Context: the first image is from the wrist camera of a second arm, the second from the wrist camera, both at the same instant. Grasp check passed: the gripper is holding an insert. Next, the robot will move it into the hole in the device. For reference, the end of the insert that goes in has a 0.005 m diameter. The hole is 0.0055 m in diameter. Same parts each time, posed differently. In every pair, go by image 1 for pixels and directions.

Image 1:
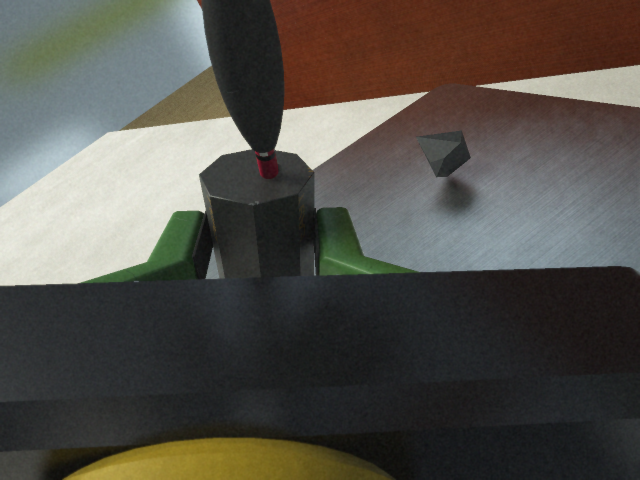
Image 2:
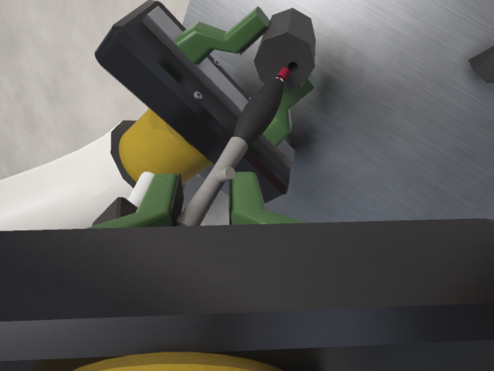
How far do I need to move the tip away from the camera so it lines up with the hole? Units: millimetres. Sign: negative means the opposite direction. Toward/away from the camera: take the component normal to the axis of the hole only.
3.9
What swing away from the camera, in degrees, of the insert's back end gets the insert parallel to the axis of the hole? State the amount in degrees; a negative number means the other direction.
18
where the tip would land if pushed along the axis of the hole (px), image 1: (269, 175)

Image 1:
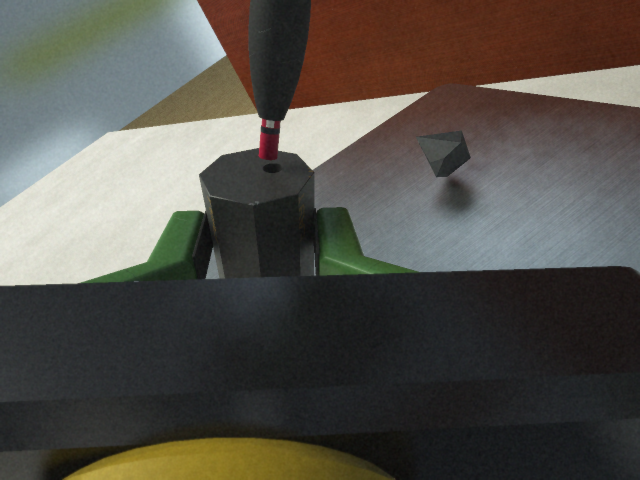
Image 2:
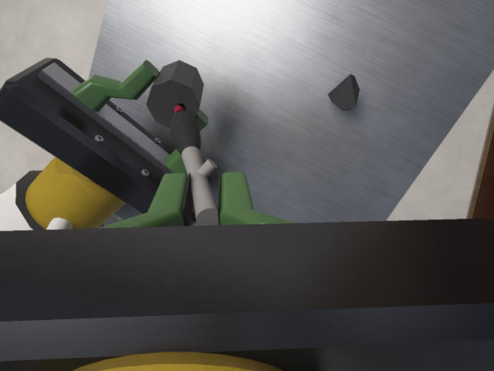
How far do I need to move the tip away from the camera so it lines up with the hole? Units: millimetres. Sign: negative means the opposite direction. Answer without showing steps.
0.3
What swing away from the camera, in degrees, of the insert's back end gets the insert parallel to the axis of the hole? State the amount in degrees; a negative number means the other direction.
-10
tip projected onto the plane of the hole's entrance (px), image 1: (268, 168)

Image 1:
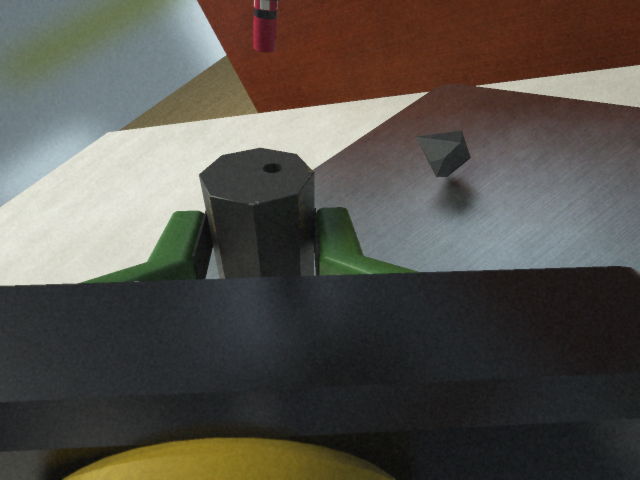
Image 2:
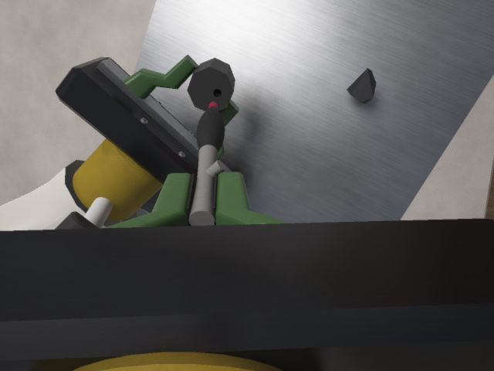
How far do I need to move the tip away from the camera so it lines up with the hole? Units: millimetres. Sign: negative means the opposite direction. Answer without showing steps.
-0.1
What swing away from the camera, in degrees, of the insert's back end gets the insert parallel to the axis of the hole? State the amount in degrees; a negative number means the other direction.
3
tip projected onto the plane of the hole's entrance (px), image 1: (272, 167)

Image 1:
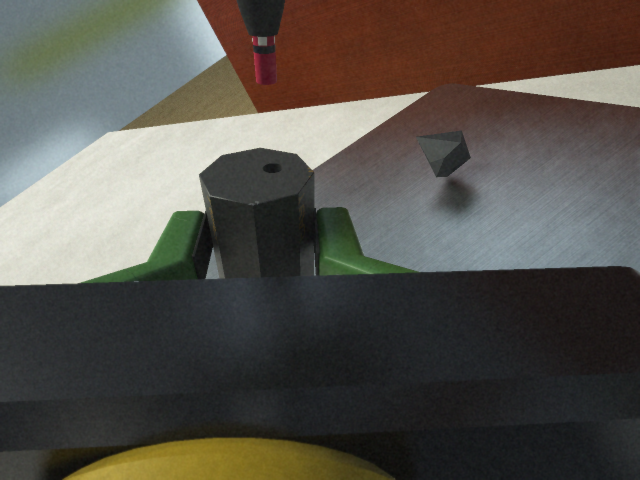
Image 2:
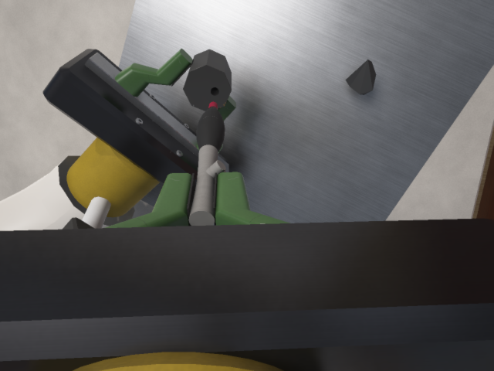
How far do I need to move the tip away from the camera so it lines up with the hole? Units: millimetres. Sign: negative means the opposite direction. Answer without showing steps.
0.0
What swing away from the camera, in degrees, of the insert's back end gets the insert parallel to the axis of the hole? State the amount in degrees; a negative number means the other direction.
0
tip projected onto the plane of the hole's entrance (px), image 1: (272, 168)

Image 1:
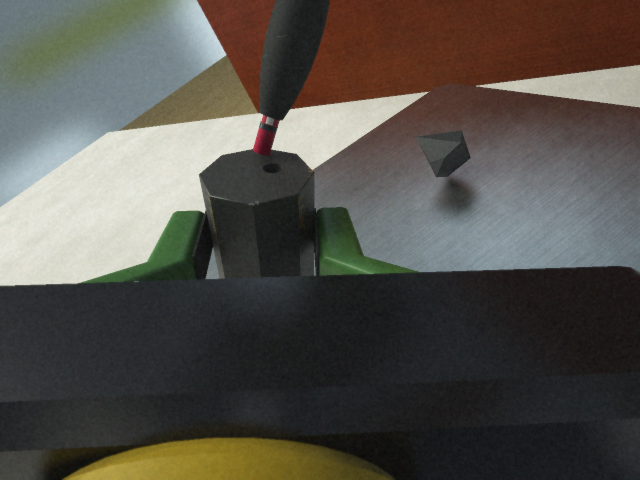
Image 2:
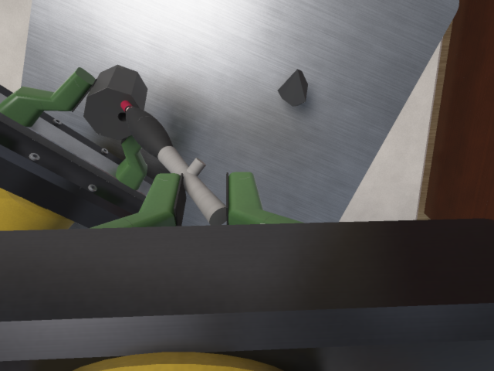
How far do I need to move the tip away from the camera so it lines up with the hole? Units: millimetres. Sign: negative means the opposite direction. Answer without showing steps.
-7.3
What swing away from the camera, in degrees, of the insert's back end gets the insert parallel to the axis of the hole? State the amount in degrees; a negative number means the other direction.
-14
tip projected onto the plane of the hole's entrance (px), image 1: (261, 156)

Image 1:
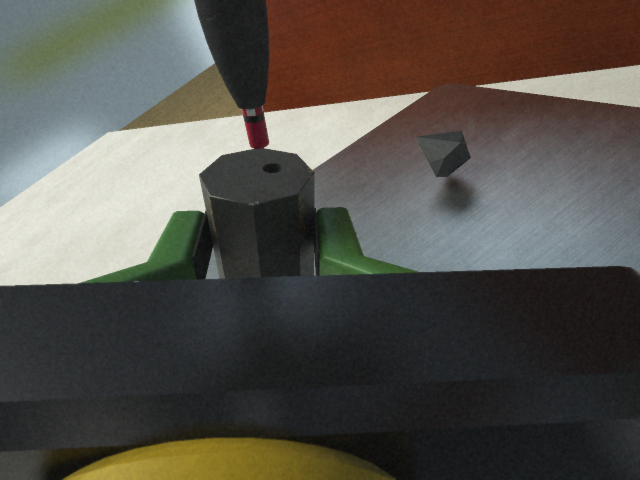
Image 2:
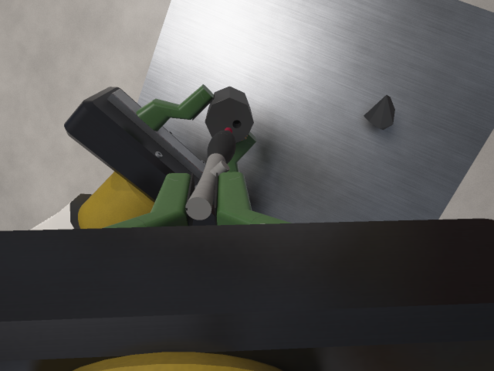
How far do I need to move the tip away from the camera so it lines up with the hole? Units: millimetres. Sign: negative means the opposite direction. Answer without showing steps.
4.7
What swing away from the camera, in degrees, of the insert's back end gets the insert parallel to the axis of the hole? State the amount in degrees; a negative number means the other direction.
2
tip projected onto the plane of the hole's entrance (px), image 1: (262, 177)
